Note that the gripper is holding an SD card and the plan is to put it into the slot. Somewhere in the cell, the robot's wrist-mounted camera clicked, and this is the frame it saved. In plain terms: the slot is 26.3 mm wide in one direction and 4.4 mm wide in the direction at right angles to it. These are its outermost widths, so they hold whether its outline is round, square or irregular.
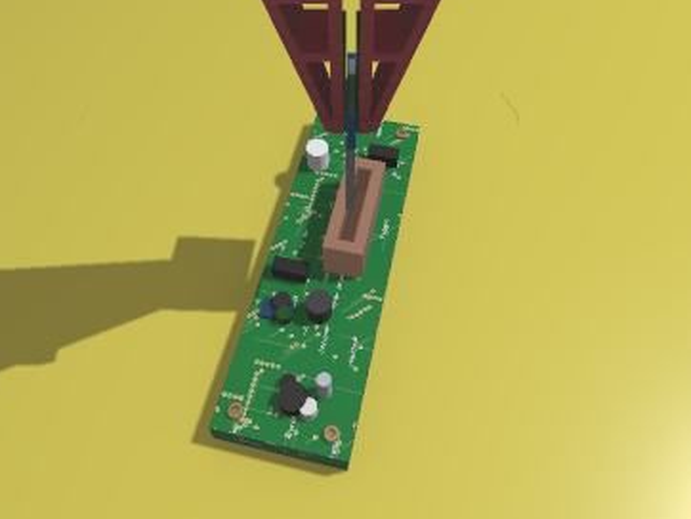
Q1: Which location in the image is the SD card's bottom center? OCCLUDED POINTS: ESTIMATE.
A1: (349, 176)
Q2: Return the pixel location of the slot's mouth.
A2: (355, 202)
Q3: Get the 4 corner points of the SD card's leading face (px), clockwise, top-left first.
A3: (345, 145), (353, 145), (353, 210), (345, 210)
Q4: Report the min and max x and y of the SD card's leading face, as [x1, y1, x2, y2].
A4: [345, 145, 353, 210]
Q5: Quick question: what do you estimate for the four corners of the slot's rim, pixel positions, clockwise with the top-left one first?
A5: (357, 167), (371, 169), (352, 241), (338, 238)
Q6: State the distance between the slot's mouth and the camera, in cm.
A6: 21.2 cm
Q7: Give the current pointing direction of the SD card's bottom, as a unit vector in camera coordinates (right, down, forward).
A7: [-0.02, 0.75, 0.66]
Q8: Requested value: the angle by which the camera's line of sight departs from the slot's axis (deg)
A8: 34
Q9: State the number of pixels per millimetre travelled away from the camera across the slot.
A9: 2.8
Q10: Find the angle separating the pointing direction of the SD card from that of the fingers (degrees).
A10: 10
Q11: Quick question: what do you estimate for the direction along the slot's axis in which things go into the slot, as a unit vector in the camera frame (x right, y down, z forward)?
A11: [0.00, 0.65, 0.76]
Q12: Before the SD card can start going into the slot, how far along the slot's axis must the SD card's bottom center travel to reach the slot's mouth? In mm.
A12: 23 mm
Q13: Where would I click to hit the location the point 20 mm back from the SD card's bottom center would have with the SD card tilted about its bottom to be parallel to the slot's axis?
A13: (349, 127)
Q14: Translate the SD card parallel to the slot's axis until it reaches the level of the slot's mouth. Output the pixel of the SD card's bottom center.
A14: (349, 223)
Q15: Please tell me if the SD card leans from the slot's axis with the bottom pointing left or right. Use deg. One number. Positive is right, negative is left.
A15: -1
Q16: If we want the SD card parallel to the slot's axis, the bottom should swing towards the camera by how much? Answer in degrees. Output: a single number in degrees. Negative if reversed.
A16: -8
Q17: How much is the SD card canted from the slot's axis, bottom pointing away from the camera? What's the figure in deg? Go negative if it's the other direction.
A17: -8
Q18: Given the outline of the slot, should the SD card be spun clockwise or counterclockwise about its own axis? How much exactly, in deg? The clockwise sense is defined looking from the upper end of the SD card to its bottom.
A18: 13° clockwise
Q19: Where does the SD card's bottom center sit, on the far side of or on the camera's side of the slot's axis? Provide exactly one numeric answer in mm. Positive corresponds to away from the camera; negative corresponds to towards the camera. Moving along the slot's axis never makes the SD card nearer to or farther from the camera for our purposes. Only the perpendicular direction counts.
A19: -7
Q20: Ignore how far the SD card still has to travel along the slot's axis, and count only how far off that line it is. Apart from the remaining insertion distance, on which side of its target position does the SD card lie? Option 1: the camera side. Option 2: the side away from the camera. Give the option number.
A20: 1
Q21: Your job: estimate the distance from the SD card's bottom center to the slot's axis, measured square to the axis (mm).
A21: 7
